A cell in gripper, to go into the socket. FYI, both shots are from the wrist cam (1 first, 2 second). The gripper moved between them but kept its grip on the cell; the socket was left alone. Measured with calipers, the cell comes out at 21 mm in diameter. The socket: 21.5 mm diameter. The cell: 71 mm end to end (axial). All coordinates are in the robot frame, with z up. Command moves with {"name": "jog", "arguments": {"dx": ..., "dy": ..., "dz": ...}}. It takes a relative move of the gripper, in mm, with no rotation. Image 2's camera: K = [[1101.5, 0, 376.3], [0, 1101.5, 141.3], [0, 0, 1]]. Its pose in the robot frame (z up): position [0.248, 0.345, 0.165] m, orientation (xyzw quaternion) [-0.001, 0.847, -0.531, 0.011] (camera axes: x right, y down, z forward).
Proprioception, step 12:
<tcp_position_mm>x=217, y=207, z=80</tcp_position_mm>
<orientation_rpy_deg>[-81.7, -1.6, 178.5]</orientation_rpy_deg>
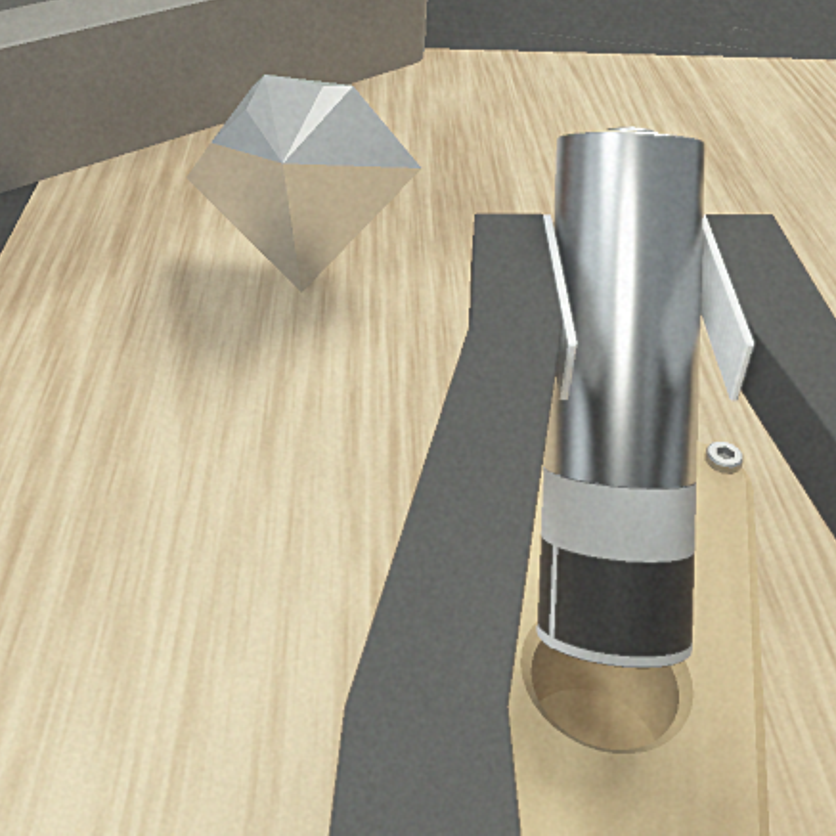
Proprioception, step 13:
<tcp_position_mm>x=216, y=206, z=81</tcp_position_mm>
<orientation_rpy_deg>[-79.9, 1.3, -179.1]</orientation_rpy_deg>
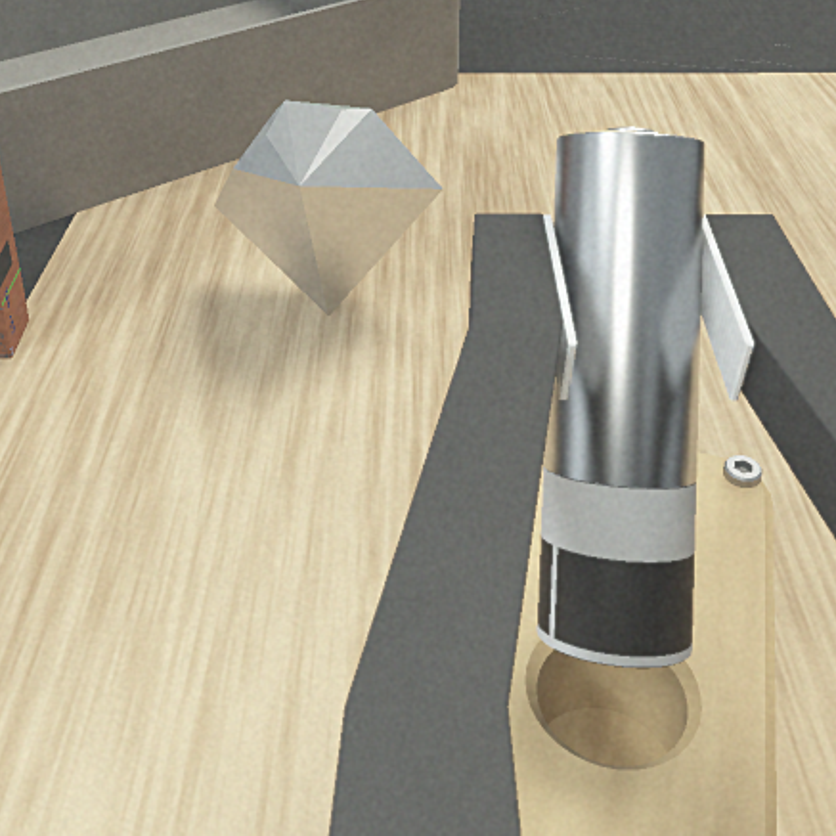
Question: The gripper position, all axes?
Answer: x=216, y=206, z=81
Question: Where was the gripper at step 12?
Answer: x=217, y=207, z=80
